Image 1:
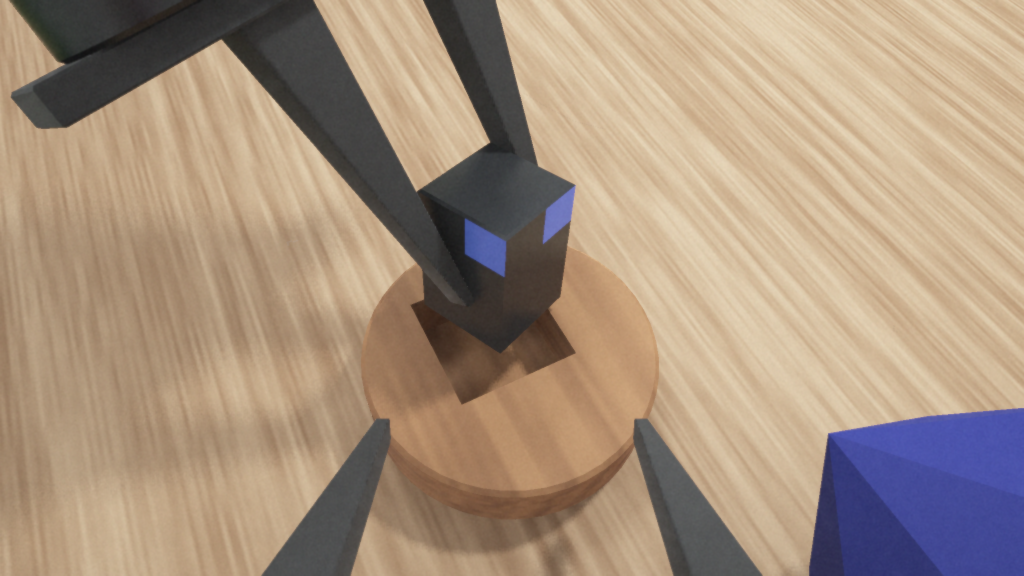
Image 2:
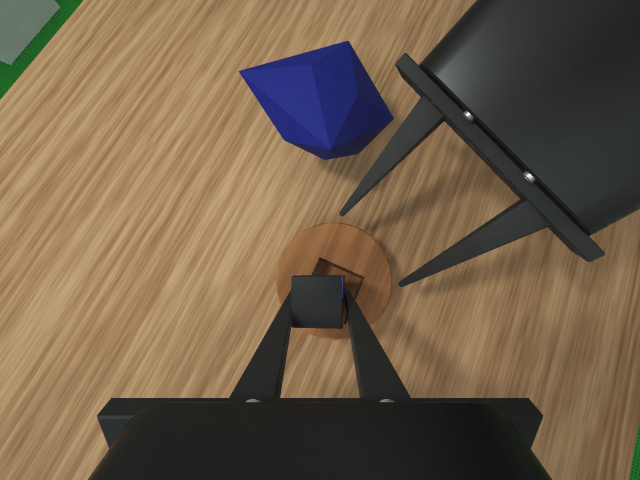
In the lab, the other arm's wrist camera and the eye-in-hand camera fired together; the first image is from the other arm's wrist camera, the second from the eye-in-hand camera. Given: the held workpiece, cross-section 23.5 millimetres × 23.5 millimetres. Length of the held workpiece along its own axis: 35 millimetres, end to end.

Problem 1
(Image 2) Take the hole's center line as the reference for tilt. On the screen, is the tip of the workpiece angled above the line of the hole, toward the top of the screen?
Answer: Yes
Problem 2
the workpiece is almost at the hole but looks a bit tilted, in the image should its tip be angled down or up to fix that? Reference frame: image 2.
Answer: its tip should be angled down.
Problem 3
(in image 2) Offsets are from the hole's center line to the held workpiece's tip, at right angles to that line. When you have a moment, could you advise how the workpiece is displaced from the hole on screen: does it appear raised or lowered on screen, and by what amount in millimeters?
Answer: Lowered, 3 mm
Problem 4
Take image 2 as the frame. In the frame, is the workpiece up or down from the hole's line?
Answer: It's down from the line in the frame.
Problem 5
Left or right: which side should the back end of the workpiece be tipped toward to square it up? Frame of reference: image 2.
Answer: Right
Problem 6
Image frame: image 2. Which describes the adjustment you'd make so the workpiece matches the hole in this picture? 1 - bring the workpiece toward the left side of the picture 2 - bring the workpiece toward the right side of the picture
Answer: 2
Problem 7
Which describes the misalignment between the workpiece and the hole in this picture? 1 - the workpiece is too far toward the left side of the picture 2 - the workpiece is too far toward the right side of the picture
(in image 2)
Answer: 1
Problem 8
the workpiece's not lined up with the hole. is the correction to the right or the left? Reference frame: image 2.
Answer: to the right
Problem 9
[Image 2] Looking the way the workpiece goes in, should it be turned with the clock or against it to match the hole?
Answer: With it
